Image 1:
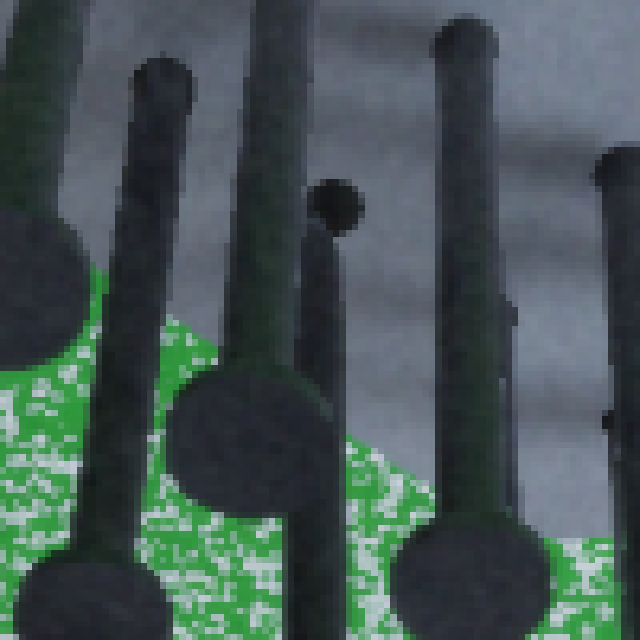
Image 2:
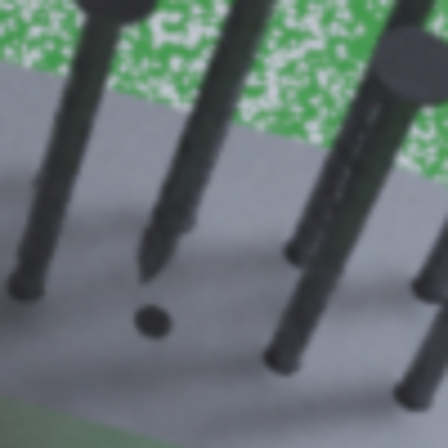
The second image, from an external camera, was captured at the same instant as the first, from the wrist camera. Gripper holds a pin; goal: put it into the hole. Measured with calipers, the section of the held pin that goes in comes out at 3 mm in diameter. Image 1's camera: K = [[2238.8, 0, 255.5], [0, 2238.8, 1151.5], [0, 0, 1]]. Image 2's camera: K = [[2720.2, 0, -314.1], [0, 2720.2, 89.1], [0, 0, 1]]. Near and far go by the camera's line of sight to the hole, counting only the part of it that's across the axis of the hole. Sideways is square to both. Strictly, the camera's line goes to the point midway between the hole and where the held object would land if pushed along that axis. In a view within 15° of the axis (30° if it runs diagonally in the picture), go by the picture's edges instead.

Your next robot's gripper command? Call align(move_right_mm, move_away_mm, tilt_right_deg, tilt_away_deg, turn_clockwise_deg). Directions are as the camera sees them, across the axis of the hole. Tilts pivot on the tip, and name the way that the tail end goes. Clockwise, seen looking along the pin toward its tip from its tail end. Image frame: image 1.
align(1.0, 1.7, -2, 1, 0)
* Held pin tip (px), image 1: (313, 216)
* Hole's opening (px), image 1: (332, 208)
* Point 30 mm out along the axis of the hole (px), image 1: (313, 586)
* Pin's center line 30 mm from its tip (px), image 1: (314, 596)
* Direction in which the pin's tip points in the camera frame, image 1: [0.01, -0.80, 0.60]
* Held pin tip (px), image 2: (142, 285)
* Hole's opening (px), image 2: (153, 322)
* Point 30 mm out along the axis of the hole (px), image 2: (234, 108)
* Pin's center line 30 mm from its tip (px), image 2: (231, 54)
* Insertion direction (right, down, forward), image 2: [-0.06, 0.59, 0.80]
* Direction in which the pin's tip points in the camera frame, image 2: [-0.09, 0.62, 0.78]
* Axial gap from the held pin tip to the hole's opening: 3.5 mm
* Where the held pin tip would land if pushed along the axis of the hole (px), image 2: (134, 308)
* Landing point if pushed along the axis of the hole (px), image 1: (316, 177)
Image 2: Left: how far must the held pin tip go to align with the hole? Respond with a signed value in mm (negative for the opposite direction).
-1.8
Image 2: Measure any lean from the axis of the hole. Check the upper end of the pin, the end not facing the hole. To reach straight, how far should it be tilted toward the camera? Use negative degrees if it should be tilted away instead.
2.4°
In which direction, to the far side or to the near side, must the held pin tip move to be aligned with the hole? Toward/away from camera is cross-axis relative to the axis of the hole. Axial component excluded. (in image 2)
Near side
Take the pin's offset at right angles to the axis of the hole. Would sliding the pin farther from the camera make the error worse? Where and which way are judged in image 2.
Yes
